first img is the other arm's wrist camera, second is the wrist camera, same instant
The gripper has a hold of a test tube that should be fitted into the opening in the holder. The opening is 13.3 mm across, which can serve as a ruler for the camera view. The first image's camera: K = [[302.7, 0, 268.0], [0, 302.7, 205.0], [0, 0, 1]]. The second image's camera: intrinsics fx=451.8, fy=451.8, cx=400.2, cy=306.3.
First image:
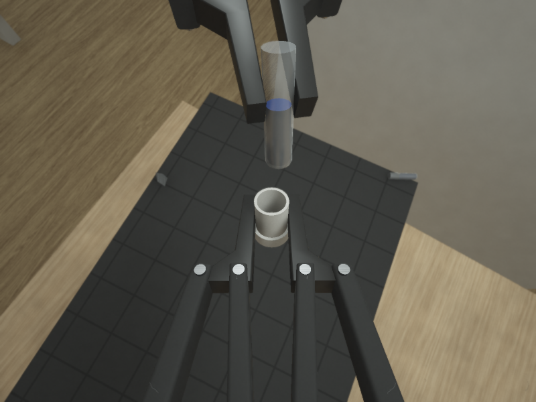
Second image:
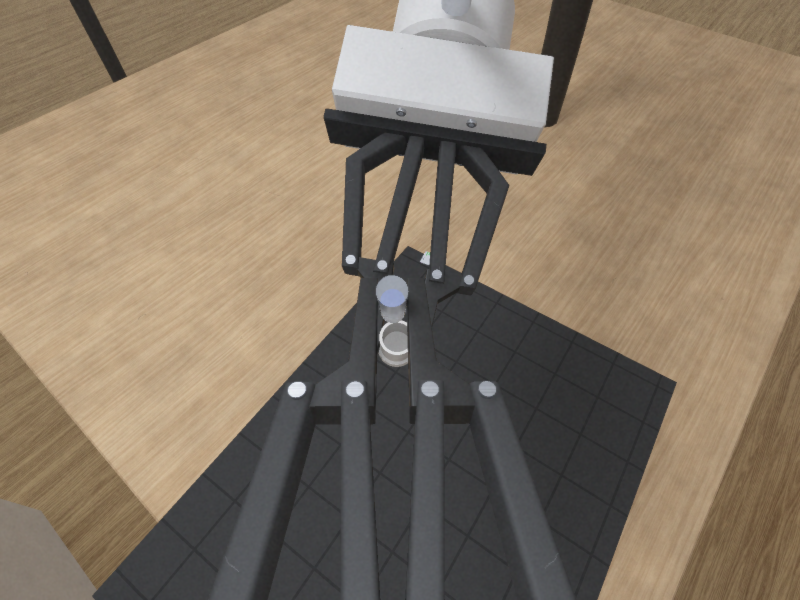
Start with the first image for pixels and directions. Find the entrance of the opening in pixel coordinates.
(271, 201)

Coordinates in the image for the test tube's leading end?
(278, 161)

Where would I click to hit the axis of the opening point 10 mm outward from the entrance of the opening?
(271, 186)

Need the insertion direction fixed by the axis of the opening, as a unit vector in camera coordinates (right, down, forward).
[0.01, 0.60, 0.80]

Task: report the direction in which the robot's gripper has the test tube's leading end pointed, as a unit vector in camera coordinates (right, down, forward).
[0.02, 0.69, 0.72]

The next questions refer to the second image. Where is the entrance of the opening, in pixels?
(397, 337)

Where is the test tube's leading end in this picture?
(393, 311)

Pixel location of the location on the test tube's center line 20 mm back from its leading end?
(392, 302)

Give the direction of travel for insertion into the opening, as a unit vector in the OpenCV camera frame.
[-0.02, 0.27, 0.96]

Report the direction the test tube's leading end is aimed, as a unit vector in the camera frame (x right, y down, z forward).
[-0.01, 0.16, 0.99]

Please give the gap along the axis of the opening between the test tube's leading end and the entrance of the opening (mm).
28.4

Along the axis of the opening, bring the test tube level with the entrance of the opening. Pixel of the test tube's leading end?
(392, 328)

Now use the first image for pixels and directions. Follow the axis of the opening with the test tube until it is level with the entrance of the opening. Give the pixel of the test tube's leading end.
(277, 207)

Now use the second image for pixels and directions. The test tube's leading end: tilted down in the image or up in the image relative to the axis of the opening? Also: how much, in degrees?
7 deg up

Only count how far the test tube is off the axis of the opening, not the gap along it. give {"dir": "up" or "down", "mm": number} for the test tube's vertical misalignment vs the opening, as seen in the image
{"dir": "up", "mm": 4.2}

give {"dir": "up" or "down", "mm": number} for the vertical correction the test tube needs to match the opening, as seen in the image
{"dir": "down", "mm": 4.2}

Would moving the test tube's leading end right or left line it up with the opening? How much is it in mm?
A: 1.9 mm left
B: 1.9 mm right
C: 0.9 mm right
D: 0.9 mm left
B
